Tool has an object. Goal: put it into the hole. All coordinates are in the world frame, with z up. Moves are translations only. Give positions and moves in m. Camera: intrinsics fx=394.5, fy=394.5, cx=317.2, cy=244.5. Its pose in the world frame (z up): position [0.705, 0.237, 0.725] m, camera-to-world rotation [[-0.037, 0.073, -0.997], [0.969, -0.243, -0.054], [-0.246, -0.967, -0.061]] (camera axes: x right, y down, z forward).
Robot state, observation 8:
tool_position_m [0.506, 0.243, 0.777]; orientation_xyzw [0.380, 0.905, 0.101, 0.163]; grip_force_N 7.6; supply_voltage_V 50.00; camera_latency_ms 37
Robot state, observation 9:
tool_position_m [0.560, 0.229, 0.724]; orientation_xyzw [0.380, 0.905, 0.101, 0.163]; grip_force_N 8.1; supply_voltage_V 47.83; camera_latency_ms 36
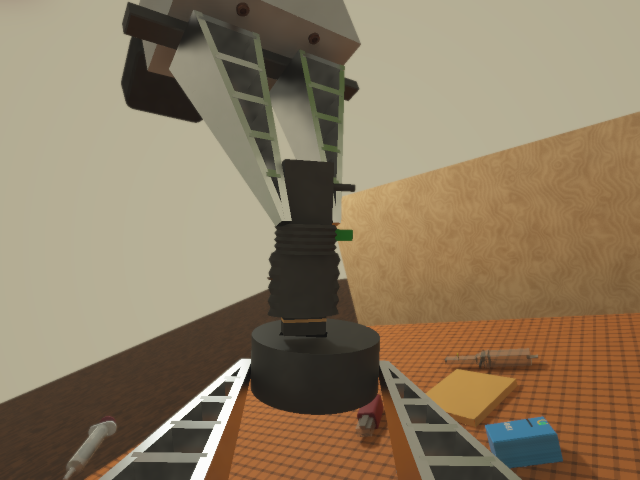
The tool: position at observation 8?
[0.506, 0.243, 0.777]

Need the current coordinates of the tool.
[0.560, 0.229, 0.724]
